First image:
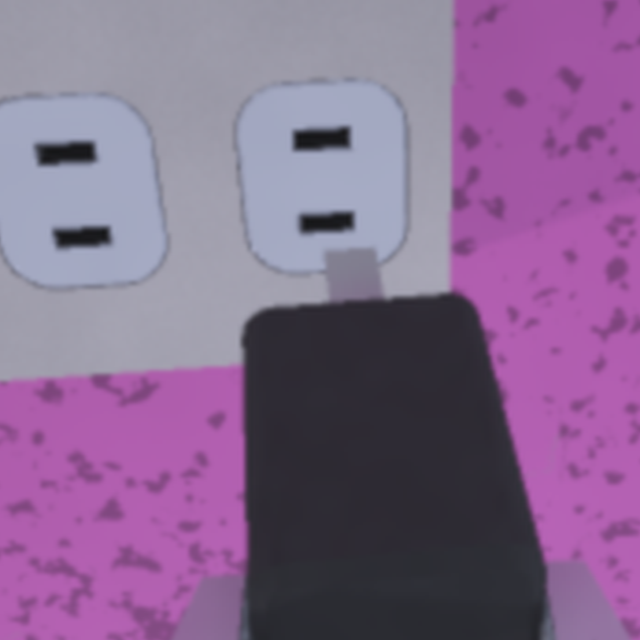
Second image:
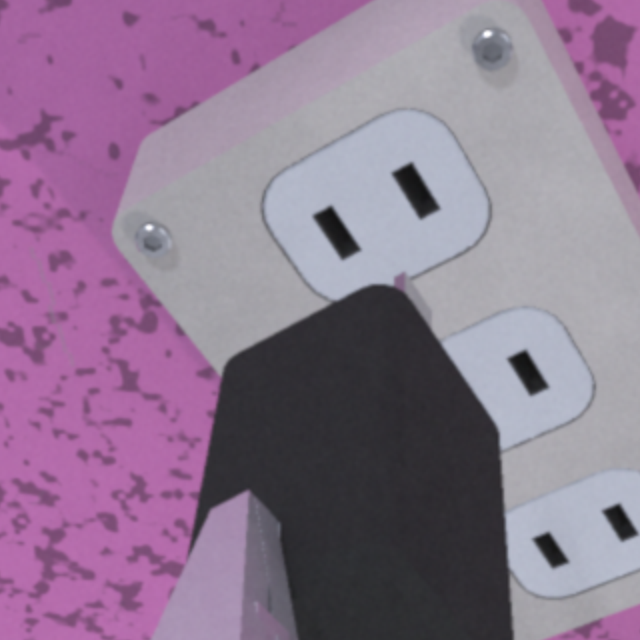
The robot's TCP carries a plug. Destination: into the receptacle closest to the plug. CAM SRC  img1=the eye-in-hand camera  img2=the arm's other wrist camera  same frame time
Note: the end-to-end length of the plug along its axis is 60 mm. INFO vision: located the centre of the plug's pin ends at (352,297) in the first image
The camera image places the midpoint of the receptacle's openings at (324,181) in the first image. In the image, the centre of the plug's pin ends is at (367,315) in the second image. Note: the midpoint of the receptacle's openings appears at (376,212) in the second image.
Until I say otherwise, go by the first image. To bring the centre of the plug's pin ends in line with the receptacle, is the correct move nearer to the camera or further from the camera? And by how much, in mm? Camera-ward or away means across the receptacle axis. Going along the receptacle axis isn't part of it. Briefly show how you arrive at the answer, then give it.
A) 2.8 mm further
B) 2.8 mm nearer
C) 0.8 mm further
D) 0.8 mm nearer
The first image: leading end at (352,297), receptacle at (324,181)
The second image: leading end at (367,315), receptacle at (376,212)
Let g be the gap along the axis, d the offset away from the first image's camera, and s the offset to the right in the first image
s ≈ 1.7 mm
In the first image it looks 14.1 mm out along the axis: 0.46 g + 0.89 d - 0.01 s = 14.1
In the second image it looks 12.1 mm out along the axis: 0.47 g - 0.53 d - 0.7 s = 12.1
Solving: g = 29.2 mm, d = 0.8 mm
Final answer: D
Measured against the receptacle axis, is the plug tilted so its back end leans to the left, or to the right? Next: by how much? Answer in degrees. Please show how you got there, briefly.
Leading end at (352,297)
50 mm back along its center line: (391,579)
If it were straight, that would be at (391,579)
The difference has a component of 0.0 px to the right
At about 10.45 px/mm, that's 0.0 / 10.45 = 0.0 mm
Its back end leans asin(0.0 / 50) = 0° that way
Final answer: 0°
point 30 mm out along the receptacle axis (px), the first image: (338,297)
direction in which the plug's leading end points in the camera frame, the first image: [-0.11, -0.67, 0.74]
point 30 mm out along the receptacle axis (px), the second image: (370,332)
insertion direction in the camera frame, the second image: [0.03, -0.68, 0.73]
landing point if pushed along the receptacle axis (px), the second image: (373,200)
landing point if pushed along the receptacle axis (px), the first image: (336,185)
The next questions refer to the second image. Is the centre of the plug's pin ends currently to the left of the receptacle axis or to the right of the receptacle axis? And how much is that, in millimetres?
0.4 mm left
